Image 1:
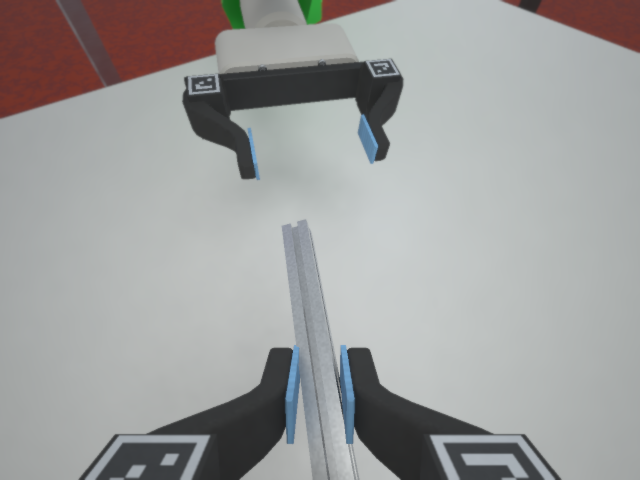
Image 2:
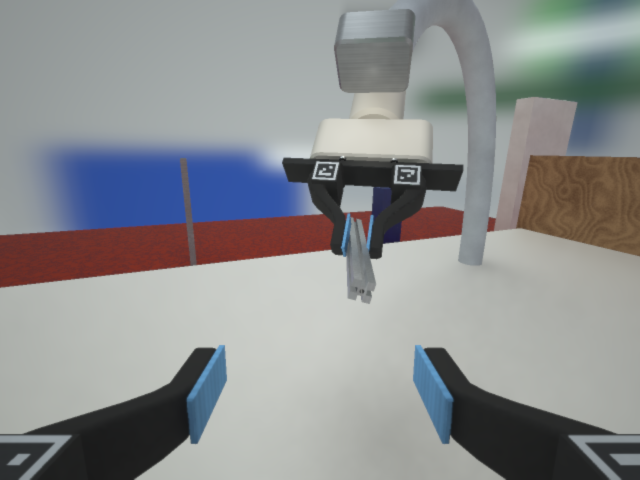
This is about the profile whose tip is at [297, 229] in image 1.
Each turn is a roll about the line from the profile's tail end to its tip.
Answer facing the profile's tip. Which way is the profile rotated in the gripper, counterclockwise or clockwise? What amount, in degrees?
clockwise, 12°
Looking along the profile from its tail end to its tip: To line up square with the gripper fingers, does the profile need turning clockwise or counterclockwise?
clockwise
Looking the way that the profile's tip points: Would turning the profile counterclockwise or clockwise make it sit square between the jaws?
clockwise
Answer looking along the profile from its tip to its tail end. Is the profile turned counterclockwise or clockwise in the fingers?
clockwise
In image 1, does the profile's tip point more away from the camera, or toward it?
away
